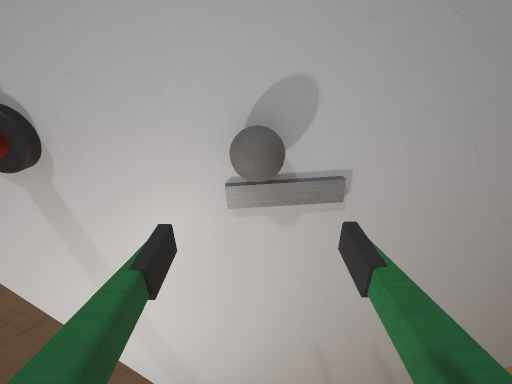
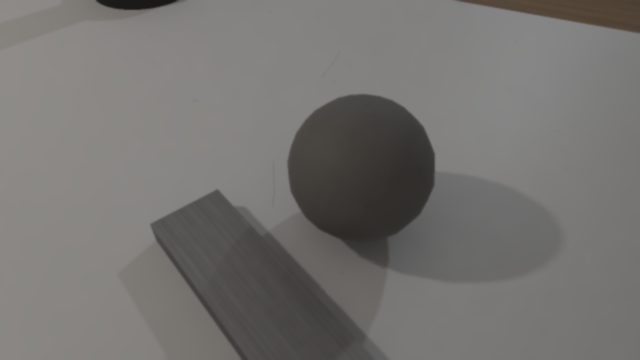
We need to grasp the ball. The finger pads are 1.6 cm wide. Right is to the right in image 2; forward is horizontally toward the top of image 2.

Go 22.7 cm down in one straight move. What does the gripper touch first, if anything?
The table
